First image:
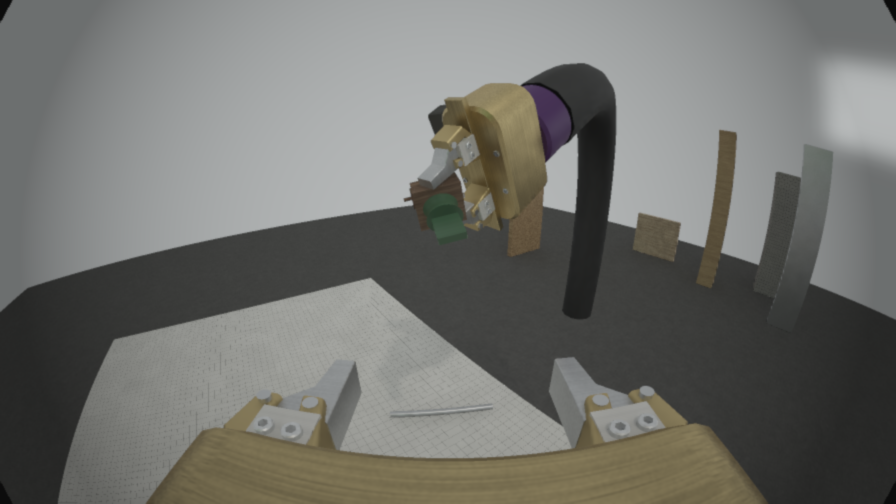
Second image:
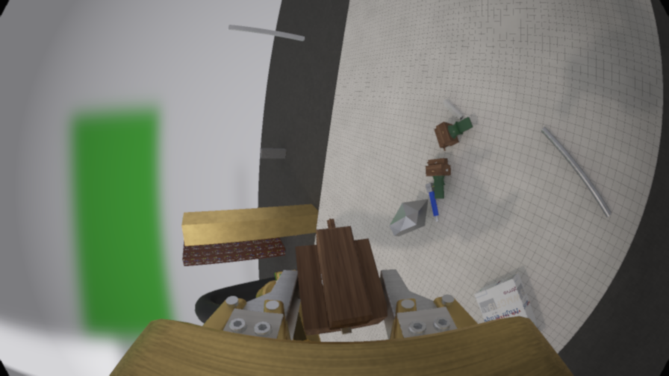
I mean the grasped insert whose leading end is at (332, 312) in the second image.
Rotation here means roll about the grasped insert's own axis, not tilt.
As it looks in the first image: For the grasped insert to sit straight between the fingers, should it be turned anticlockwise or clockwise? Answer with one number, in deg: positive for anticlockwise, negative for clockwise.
10
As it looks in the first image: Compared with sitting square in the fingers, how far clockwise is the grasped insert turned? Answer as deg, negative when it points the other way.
10
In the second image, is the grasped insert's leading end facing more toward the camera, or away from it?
Away
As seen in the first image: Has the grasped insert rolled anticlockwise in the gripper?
No
